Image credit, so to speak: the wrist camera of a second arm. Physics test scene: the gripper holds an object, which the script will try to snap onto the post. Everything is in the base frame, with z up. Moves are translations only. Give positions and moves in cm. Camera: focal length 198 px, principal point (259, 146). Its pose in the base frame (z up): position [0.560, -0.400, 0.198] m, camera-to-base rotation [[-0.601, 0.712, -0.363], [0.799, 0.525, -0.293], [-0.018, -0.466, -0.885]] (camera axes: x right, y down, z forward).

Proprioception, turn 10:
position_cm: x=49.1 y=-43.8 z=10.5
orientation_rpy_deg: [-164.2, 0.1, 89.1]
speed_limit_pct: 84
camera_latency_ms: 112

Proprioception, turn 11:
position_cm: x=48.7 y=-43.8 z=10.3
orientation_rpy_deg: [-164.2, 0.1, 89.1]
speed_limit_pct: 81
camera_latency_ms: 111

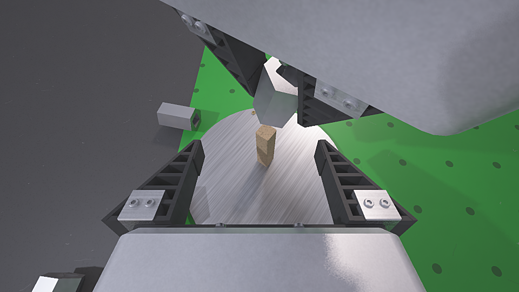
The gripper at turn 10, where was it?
x=49.1 y=-43.8 z=10.5
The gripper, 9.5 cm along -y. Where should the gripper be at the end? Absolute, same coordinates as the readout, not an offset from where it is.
x=48.7 y=-53.3 z=10.3
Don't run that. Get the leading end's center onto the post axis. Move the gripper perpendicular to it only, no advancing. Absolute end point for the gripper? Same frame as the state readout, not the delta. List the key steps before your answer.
Now at x=48.7 y=-43.8 z=10.3
Move by x=0.2 y=-0.4 z=0.0
x: 48.7 + 0.2 = 48.9
y: -43.8 - 0.4 = -44.2
z: 10.3 + 0.0 = 10.3
Answer: x=48.9 y=-44.2 z=10.3
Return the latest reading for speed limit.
81%
